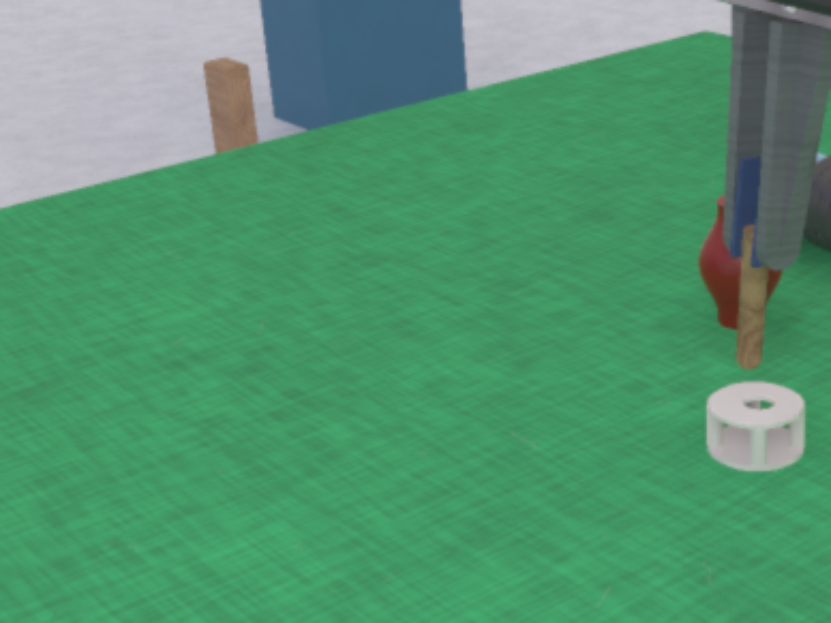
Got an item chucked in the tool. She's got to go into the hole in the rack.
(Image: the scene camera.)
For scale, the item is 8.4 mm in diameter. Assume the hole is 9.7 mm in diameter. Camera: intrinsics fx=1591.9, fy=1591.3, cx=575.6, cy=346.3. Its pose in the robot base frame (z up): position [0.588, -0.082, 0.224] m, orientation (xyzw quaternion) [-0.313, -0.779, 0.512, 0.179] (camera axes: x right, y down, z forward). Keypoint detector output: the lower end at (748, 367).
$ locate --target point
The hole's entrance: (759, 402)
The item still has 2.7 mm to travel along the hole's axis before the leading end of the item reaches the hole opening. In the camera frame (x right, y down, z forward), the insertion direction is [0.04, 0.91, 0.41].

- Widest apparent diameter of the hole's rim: 31 px
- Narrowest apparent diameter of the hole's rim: 14 px
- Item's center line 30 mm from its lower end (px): (753, 283)
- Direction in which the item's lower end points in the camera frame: [-0.01, 0.89, 0.46]
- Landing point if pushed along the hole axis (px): (748, 375)
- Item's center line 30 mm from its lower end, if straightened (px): (748, 281)

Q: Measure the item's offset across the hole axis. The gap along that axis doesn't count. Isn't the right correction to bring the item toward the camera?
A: Yes

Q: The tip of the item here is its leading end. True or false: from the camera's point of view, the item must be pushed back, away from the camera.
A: False

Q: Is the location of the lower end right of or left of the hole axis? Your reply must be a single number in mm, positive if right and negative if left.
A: -3.5

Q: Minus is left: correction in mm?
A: 3.5 mm

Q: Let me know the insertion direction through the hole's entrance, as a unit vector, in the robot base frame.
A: [0.00, 0.00, -1.00]

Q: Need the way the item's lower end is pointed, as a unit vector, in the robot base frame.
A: [0.00, -0.07, -1.00]

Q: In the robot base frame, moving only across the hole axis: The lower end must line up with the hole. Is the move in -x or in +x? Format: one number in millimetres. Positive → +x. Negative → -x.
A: 12.1

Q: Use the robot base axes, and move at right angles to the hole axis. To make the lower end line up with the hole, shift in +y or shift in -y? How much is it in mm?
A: +y, 15.5 mm

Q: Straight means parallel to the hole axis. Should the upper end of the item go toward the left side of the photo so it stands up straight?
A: Yes

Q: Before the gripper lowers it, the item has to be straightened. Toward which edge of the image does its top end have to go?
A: Left
